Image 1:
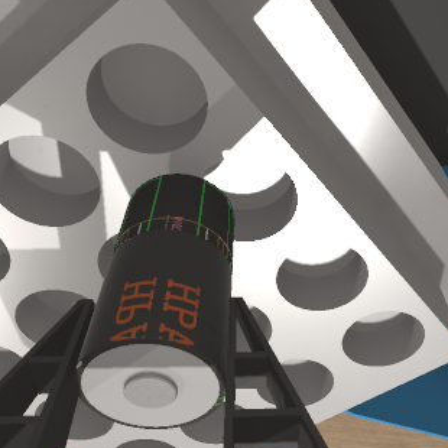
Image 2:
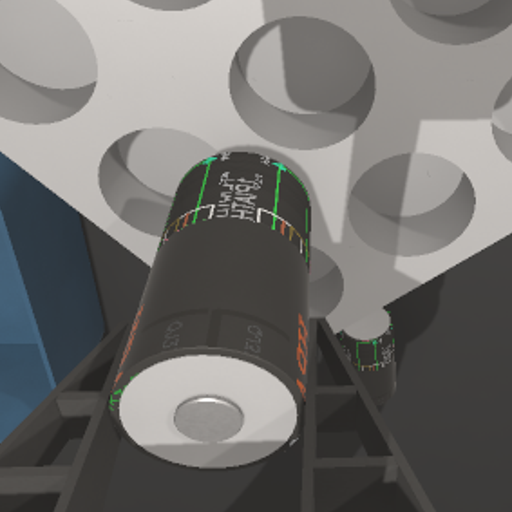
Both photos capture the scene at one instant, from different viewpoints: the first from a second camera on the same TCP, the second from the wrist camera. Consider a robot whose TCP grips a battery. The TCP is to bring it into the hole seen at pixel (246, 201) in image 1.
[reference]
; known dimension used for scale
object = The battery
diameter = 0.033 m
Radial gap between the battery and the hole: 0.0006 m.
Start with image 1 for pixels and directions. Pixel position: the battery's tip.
(181, 217)
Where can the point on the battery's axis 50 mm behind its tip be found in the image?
(158, 347)
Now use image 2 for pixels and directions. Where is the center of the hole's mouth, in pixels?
(168, 186)
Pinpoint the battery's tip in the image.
(243, 208)
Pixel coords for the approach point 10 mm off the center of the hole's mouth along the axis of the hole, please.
(160, 209)
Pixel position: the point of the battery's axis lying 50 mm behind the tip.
(217, 366)
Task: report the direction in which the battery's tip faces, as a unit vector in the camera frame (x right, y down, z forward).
[-0.06, -0.56, 0.82]
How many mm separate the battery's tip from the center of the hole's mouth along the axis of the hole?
9 mm
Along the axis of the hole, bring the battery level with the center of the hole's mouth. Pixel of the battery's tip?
(247, 187)
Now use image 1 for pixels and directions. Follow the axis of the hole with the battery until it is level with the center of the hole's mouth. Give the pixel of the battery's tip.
(184, 200)
